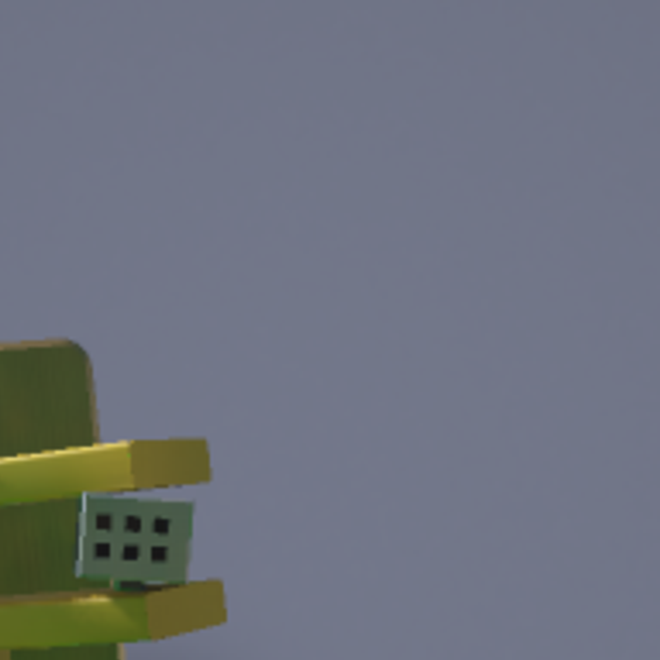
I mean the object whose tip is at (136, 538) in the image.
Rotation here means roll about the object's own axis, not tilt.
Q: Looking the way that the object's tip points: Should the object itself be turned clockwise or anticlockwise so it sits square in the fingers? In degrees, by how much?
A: Clockwise, 10°
